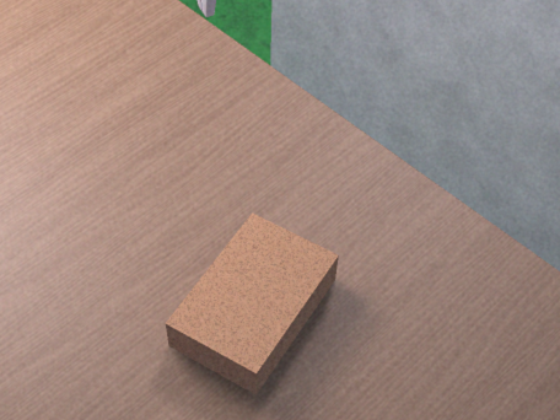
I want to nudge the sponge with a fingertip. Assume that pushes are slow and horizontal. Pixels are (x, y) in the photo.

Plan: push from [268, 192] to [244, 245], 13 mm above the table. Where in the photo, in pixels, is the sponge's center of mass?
[254, 300]

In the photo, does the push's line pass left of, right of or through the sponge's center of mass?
Left of it

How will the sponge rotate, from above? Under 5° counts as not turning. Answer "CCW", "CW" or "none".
CCW
